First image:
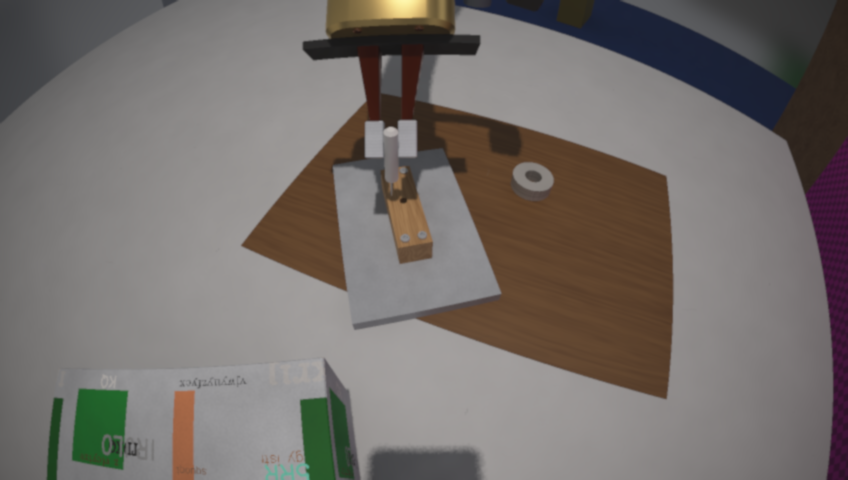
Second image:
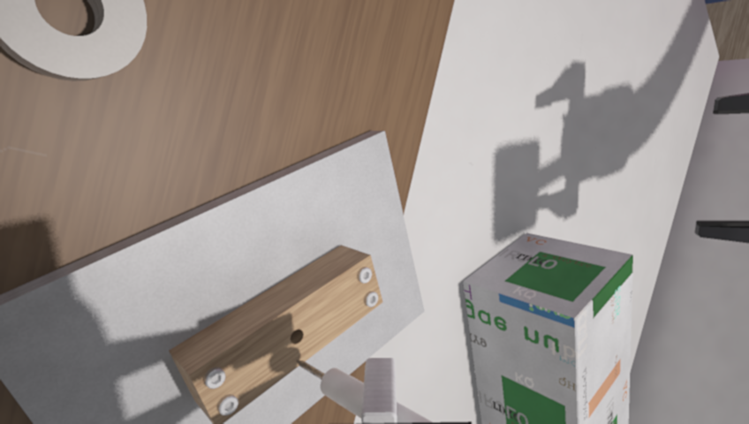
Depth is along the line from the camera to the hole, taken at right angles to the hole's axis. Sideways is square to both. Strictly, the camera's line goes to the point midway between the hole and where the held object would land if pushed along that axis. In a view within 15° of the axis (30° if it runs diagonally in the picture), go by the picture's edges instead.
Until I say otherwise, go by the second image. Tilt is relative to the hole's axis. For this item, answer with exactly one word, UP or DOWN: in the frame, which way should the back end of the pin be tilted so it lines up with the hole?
DOWN
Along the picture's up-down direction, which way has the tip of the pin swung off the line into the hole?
Downward
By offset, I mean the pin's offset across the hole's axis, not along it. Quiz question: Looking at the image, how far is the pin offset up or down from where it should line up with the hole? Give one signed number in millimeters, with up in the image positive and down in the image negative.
-6 mm
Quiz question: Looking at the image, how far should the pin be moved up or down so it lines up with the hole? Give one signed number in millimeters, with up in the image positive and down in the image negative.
+6 mm
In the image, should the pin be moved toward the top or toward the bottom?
Top
